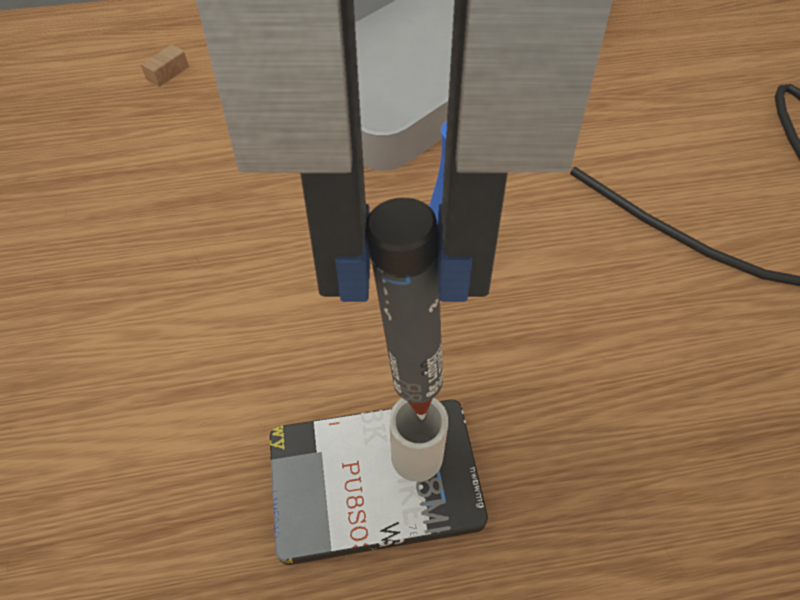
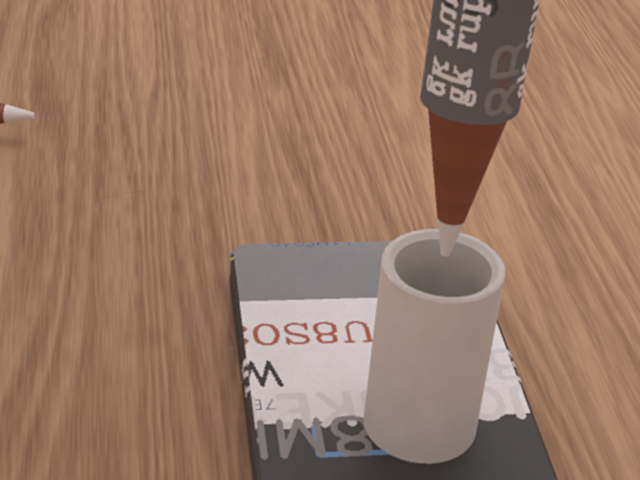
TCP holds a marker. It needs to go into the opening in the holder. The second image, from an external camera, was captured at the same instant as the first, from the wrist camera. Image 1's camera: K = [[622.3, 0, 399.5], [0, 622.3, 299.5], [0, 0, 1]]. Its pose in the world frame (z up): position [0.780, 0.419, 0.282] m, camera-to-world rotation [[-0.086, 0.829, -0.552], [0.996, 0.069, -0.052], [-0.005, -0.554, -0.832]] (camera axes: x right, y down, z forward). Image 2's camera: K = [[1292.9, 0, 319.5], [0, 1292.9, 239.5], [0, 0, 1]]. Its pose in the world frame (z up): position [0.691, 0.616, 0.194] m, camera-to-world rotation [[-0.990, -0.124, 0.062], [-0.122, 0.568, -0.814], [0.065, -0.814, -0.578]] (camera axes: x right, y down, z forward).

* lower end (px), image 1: (422, 417)
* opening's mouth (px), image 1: (418, 420)
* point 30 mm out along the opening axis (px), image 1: (420, 386)
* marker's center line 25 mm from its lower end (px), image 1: (418, 388)
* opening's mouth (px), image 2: (443, 263)
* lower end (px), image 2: (445, 254)
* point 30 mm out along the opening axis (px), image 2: (464, 125)
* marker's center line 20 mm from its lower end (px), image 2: (460, 159)
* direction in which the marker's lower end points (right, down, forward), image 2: [-0.08, 0.85, 0.52]
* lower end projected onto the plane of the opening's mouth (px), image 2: (443, 267)
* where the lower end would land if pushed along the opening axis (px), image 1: (421, 420)
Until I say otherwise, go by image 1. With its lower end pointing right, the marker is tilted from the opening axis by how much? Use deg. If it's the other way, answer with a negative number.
+4
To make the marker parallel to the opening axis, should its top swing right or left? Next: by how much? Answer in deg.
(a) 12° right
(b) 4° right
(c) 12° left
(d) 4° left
b
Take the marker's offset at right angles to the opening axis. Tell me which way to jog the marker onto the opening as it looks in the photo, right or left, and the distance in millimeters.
Left, 1 millimeter
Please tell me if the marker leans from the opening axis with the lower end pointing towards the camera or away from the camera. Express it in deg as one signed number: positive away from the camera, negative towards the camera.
-1
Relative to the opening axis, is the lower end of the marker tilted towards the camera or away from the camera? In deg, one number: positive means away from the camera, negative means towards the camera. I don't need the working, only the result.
-1
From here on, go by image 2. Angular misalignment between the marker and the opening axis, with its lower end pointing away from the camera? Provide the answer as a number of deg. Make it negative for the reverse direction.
-4
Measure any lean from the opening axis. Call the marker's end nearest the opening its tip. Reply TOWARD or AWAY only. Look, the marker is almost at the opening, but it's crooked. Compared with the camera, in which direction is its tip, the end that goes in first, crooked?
TOWARD
